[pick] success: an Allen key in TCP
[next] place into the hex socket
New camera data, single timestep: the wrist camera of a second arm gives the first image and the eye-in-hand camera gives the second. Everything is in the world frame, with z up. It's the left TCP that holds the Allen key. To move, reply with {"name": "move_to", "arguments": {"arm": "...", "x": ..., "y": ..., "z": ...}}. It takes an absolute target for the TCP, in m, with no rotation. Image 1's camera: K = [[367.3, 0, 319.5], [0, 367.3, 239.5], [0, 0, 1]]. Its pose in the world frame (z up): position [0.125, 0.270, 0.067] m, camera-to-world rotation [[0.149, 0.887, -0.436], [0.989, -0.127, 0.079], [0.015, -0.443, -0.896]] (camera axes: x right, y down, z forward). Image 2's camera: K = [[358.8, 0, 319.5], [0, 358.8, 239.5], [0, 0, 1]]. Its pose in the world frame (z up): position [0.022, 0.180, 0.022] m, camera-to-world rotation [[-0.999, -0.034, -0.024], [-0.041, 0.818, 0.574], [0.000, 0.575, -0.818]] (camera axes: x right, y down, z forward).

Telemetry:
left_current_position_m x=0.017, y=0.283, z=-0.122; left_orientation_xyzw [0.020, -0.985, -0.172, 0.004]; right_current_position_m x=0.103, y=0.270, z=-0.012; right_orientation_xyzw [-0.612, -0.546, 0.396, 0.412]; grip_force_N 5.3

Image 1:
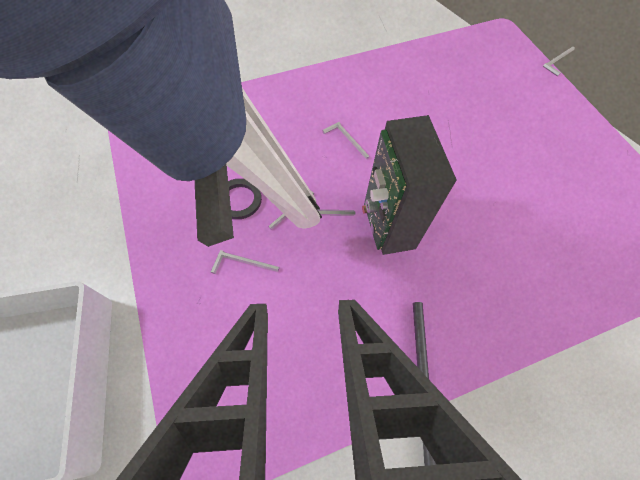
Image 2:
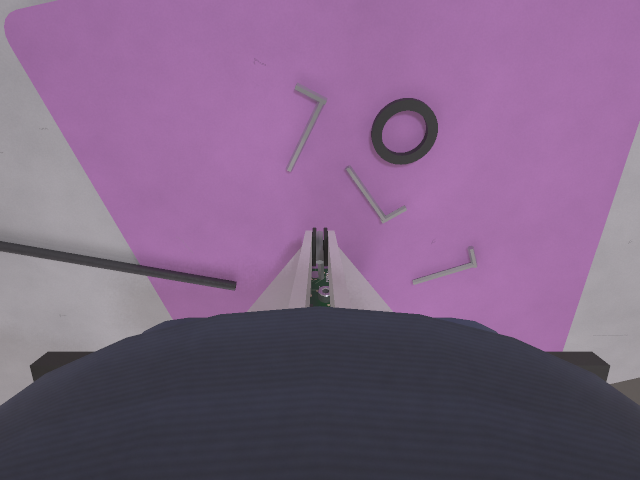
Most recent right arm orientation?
[-0.612, -0.546, 0.396, 0.412]

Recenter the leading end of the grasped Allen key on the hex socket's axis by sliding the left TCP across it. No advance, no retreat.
{"name": "move_to", "arguments": {"arm": "left", "x": 0.014, "y": 0.283, "z": -0.121}}

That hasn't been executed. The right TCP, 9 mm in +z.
{"name": "move_to", "arguments": {"arm": "right", "x": 0.103, "y": 0.270, "z": -0.003}}
